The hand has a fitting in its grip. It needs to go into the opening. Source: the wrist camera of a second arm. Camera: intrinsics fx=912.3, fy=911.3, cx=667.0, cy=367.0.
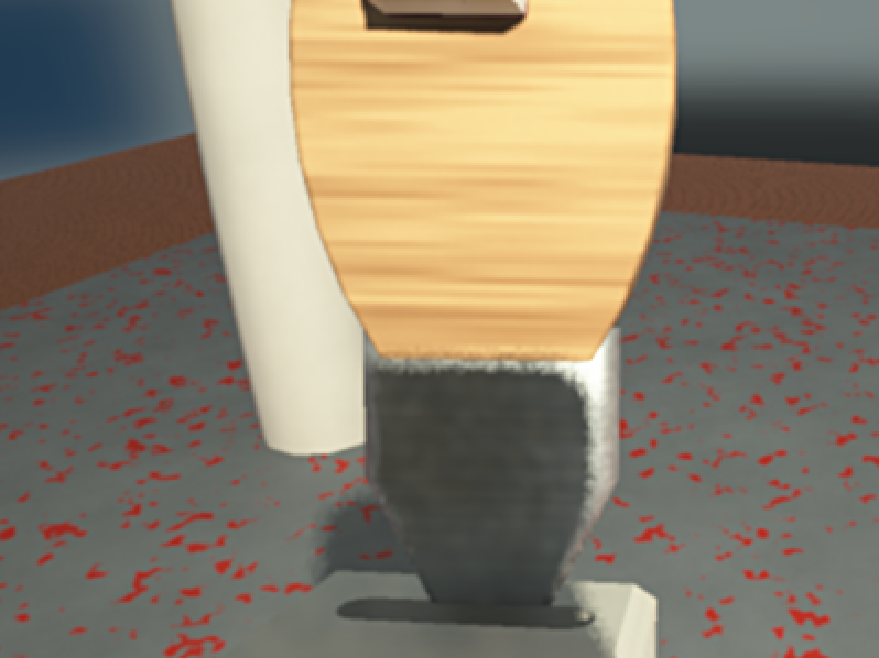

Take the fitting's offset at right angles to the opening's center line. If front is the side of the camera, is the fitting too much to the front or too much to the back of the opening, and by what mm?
Too much to the back, 1 mm.
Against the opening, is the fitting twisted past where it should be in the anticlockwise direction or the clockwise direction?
anticlockwise
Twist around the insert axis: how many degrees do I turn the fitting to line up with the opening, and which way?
2°, clockwise
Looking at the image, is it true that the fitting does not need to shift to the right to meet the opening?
Yes
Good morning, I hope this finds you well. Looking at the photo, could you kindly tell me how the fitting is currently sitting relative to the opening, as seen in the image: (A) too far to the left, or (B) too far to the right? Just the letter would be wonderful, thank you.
B
